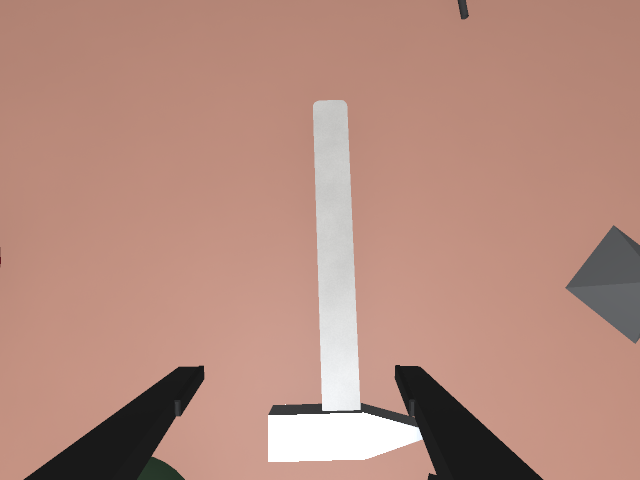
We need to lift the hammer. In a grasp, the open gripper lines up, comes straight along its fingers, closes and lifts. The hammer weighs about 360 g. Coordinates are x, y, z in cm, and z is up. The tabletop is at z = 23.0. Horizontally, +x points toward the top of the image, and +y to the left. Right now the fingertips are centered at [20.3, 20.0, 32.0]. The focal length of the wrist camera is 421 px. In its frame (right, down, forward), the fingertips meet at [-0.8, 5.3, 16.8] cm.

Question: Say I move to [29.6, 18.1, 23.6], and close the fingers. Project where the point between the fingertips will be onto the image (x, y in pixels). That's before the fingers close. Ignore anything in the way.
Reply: [338, 196]

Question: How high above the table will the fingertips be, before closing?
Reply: 0.6 cm

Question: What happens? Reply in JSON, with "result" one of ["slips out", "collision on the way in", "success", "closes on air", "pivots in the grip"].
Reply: {"result": "pivots in the grip"}

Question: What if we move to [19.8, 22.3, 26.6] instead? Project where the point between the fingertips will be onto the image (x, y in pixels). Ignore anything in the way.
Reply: [261, 364]

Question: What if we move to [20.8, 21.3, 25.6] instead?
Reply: [282, 343]

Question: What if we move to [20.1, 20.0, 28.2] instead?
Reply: [303, 364]

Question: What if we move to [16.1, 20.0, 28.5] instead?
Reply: [303, 453]

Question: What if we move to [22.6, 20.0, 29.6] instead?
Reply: [302, 312]

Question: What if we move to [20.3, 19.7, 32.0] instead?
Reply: [306, 371]

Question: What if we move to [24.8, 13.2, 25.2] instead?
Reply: [425, 272]
